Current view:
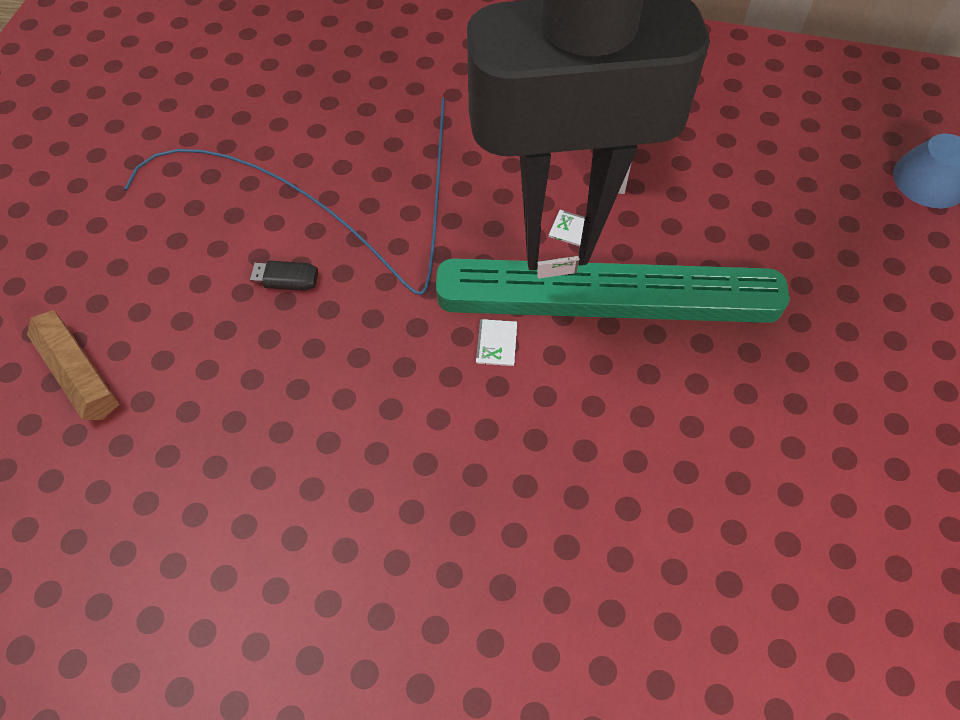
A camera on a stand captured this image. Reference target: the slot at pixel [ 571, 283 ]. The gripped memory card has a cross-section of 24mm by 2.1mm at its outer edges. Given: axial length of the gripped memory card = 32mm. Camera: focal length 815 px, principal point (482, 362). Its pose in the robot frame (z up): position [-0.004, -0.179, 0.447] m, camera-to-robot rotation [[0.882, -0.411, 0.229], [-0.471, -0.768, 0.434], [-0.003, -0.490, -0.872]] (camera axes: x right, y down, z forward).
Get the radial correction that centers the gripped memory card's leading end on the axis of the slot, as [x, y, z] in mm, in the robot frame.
[13.7, 1.5, 0.0]
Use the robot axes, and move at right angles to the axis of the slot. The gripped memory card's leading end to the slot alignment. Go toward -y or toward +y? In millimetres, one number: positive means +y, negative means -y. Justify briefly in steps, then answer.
Move to the right ≈ 10.0 mm, along [0.79, -0.61, 0.00]
Move further from the camera ≈ 9.5 mm, along [0.61, 0.79, 0.00]
y: 10.0 × -0.61 + 9.5 × 0.79 = 1.4 mm
Answer: +1.4
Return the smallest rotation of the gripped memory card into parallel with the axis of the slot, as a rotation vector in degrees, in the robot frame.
[-17, 13, 0]
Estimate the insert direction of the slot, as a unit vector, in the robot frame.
[0.00, 0.00, -1.00]
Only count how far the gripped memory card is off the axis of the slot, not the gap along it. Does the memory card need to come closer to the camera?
No.
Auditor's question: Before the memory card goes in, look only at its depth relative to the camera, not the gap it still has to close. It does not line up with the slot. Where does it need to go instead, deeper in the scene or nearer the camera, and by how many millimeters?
Deeper in the scene, 9.5 mm
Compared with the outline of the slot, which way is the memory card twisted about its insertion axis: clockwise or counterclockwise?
It's twisted counterclockwise.
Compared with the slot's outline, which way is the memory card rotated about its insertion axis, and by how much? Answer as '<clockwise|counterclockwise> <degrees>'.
counterclockwise 9
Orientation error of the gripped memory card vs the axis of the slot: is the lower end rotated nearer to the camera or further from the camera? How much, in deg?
21° further
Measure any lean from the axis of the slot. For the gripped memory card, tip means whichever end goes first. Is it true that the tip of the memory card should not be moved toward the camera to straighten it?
No
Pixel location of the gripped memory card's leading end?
(557, 274)
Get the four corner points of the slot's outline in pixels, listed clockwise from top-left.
(552, 281), (590, 282), (590, 285), (552, 284)
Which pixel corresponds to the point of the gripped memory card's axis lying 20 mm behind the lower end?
(557, 265)
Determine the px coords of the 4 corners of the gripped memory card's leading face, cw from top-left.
(537, 275), (576, 269), (576, 273), (537, 278)
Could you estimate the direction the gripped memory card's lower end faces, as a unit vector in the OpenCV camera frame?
[0.07, 0.14, 0.99]
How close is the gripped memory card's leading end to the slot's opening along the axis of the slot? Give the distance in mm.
21.3 mm
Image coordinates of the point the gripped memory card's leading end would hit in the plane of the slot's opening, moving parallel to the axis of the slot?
(554, 293)
